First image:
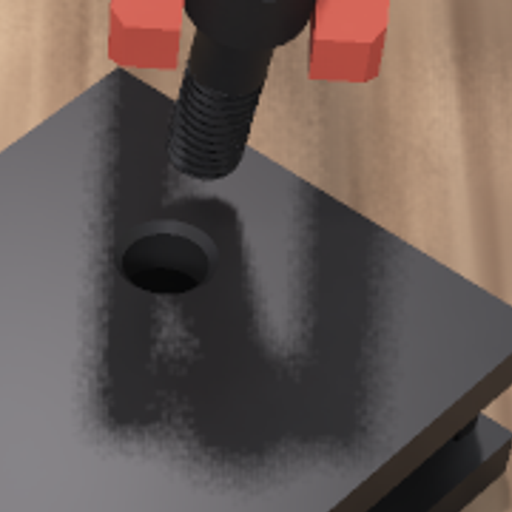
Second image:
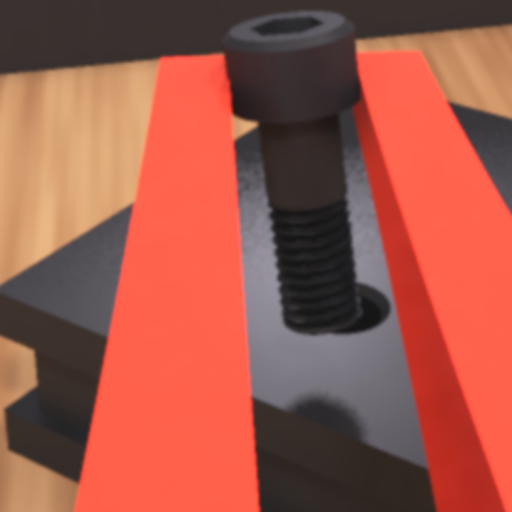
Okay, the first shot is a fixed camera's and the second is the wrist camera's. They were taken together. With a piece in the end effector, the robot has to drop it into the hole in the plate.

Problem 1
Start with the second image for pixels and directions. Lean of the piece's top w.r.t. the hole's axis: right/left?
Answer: Left
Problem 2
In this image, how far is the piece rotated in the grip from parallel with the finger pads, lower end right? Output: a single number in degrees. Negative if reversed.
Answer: 5.9
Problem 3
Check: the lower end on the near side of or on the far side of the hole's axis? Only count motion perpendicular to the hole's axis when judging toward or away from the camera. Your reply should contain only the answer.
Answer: Near side
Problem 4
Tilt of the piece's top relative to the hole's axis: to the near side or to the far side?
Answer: Far side
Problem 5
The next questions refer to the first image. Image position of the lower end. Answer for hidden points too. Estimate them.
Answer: (203, 151)
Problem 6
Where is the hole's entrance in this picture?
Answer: (166, 256)
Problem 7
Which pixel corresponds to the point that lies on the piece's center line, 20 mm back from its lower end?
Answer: (241, 15)
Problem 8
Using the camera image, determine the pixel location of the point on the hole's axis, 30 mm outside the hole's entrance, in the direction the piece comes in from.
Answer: (190, 16)
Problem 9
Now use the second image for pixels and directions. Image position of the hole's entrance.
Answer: (340, 306)
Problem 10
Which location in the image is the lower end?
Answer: (322, 319)
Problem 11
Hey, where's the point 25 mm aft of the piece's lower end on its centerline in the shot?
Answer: (292, 75)
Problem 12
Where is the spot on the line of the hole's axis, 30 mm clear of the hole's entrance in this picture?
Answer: (344, 45)
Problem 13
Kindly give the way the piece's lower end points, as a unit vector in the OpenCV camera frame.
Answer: [0.11, 0.95, 0.29]
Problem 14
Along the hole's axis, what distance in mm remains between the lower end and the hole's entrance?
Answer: 5 mm
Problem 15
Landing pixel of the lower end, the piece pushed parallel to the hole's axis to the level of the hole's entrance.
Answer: (321, 362)
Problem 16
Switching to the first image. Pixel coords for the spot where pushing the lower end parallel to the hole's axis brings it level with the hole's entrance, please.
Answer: (199, 189)
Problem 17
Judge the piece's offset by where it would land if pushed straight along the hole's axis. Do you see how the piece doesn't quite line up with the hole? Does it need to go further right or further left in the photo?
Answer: It needs to go further left.
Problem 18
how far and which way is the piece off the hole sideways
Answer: 3 mm right
